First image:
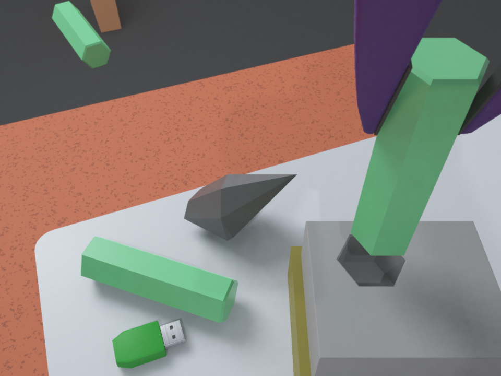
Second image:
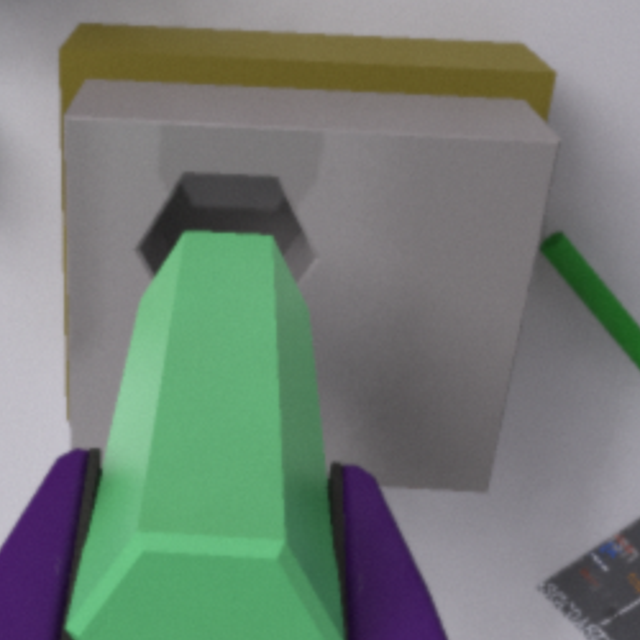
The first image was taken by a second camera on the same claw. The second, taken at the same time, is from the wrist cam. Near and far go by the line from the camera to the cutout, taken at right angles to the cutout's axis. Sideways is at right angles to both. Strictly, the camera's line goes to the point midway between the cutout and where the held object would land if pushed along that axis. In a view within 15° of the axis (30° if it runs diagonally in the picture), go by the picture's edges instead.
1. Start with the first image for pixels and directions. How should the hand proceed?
It's lined up and straight, so guide it straight in.
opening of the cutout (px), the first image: (372, 259)
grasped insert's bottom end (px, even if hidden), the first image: (381, 234)
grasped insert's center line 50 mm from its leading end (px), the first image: (412, 146)
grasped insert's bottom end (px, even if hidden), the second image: (224, 301)
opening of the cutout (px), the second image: (227, 254)
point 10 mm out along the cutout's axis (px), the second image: (226, 275)
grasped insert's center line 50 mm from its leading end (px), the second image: (215, 459)
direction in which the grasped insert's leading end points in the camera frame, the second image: [0.06, -0.52, 0.85]
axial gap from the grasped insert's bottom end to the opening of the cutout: 20 mm
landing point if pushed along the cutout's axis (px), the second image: (227, 257)
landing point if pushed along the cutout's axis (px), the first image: (372, 260)
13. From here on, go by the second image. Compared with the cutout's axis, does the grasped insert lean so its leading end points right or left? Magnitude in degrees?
0 deg
